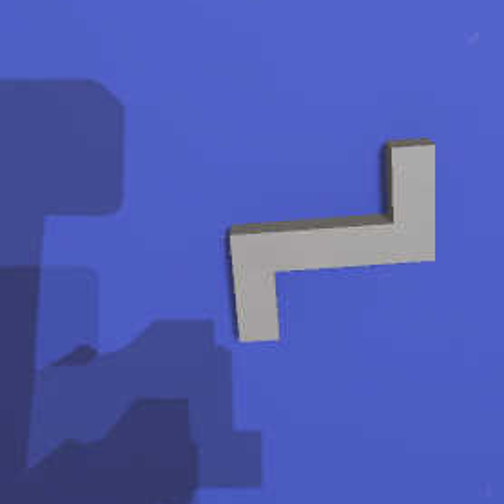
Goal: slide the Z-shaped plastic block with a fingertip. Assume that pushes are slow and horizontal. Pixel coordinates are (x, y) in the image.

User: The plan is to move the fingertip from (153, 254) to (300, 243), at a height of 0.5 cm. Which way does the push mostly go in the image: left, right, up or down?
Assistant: right

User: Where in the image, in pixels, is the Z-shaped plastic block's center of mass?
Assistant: (331, 242)

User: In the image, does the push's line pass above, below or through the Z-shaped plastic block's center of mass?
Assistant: Through it

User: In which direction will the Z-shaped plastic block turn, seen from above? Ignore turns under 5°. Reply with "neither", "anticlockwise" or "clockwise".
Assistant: neither
